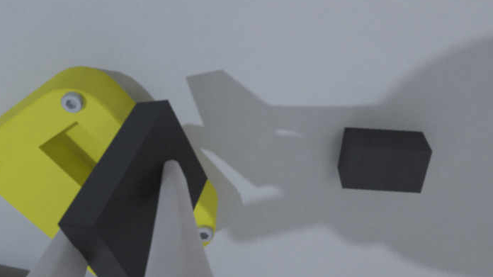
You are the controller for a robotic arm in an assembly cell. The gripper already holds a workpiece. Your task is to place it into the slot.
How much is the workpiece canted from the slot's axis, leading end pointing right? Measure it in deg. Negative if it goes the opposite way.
11

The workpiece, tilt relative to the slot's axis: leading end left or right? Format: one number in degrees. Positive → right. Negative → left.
11

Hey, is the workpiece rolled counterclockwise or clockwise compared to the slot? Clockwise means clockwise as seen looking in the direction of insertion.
Clockwise

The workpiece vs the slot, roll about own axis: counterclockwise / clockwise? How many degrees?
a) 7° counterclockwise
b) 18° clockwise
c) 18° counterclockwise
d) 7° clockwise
b

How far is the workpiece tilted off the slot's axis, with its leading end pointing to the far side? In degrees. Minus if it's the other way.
-15

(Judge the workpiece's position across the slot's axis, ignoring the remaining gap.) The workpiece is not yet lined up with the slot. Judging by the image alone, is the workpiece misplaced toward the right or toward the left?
Toward the right

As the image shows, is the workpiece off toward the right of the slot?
Yes

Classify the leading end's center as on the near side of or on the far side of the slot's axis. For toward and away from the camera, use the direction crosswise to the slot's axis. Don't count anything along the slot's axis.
Near side

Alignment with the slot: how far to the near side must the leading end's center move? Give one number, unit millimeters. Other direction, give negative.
-20.2
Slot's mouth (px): (98, 174)
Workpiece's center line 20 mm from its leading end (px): (141, 202)
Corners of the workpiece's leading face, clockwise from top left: (137, 101), (168, 98), (208, 177), (178, 178)
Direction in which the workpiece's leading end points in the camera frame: [0.30, -0.61, 0.73]
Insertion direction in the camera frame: [0.05, -0.48, 0.87]
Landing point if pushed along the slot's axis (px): (175, 132)
